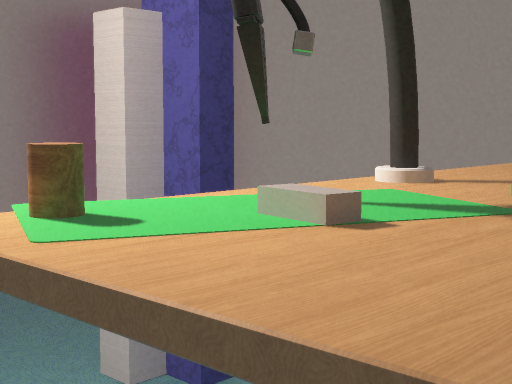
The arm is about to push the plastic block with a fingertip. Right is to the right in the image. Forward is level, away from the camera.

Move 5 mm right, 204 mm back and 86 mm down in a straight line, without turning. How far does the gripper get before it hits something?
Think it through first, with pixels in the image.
Path of the gripper's tip: (266, 123) to (273, 220)
Height above the table: 89 mm to 3 mm
After 157 mm, a finger hits the plastic block at (268, 186).
Answer: About 157 mm
